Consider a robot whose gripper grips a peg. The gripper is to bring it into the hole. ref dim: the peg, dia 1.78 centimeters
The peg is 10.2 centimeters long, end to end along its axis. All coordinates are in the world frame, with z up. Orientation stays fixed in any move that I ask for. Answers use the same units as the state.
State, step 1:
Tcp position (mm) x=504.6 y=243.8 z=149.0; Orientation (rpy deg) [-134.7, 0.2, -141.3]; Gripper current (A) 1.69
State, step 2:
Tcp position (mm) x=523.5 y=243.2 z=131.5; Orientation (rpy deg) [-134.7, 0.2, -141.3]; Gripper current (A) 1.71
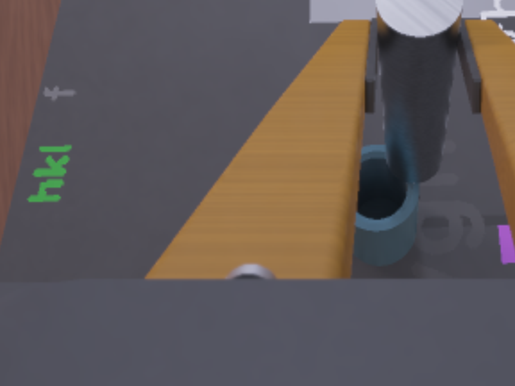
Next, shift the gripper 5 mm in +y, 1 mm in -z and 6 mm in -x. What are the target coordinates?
x=517.5 y=248.2 z=130.5

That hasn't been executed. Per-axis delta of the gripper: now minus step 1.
x=18.9 y=-0.6 z=-17.5
